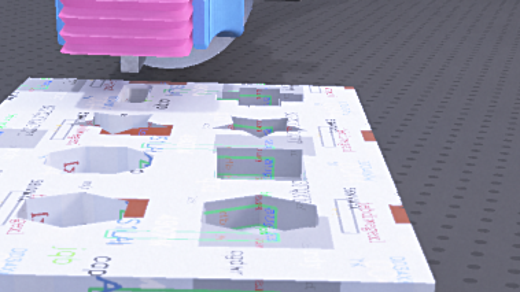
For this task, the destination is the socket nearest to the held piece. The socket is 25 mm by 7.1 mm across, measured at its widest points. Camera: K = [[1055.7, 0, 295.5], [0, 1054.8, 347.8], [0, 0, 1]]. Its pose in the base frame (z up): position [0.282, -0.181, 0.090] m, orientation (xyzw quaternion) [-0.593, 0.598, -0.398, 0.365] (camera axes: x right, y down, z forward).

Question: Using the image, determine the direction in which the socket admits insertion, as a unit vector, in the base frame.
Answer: [0.00, 0.00, -1.00]
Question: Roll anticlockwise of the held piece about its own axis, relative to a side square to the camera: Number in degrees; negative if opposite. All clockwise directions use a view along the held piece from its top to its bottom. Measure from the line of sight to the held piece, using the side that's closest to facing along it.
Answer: -6
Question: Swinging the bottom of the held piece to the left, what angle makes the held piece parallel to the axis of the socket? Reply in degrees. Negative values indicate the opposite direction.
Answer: 0
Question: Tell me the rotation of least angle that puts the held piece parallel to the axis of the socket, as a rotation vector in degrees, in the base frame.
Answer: [0, 0, 0]
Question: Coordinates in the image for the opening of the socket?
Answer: x=134, y=93
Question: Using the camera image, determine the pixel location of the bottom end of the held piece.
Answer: x=133, y=65
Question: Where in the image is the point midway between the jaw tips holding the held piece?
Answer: x=131, y=19
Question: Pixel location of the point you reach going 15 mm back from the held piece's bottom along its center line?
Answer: x=132, y=13
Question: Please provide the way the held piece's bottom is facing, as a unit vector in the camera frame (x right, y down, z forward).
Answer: [-0.03, 0.91, 0.42]
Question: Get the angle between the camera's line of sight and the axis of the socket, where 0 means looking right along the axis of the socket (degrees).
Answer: 79°
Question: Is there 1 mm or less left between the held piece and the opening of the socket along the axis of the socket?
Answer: no
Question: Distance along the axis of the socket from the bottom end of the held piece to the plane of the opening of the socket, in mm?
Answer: 8.2 mm
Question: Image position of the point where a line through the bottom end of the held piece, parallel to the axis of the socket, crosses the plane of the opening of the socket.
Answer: x=134, y=93
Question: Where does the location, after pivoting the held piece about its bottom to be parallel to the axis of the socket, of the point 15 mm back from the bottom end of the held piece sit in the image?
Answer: x=132, y=13
